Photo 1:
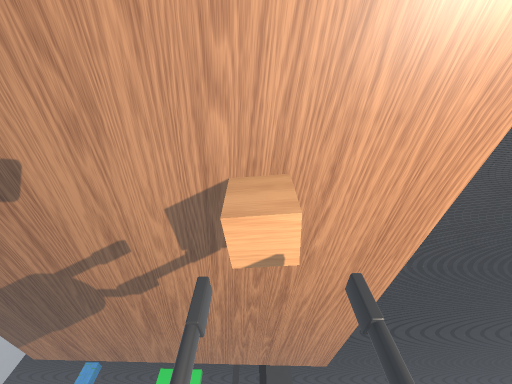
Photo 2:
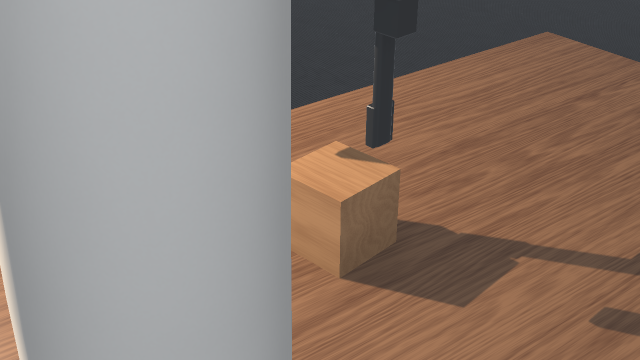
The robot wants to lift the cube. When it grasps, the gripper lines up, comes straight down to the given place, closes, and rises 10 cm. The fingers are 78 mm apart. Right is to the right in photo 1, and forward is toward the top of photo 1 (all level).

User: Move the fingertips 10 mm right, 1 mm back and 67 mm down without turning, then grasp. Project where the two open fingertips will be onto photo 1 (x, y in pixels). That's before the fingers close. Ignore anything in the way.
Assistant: (236, 211) and (328, 209)

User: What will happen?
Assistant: A finger hits the cube on the way in.

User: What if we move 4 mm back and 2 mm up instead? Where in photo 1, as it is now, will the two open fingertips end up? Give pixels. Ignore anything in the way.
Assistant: (211, 291) and (346, 289)

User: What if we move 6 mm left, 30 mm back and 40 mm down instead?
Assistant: (217, 260) and (312, 258)

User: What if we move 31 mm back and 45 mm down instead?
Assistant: (225, 255) and (317, 253)
